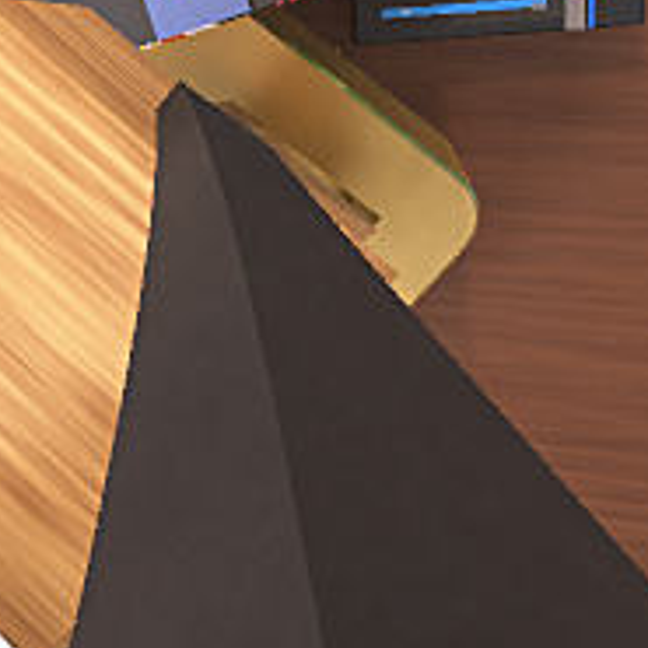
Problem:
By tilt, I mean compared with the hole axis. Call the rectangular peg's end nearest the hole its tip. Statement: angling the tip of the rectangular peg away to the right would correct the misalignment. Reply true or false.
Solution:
false
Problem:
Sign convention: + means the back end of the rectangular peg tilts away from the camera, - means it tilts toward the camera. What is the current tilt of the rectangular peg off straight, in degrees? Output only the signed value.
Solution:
-11
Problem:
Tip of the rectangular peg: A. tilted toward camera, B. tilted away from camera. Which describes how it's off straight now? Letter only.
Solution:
B
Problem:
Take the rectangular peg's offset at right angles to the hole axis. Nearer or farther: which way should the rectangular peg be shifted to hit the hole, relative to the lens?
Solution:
Farther
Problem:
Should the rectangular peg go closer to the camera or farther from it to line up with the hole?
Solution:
Farther
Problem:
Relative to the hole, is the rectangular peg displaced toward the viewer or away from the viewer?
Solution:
Toward the viewer
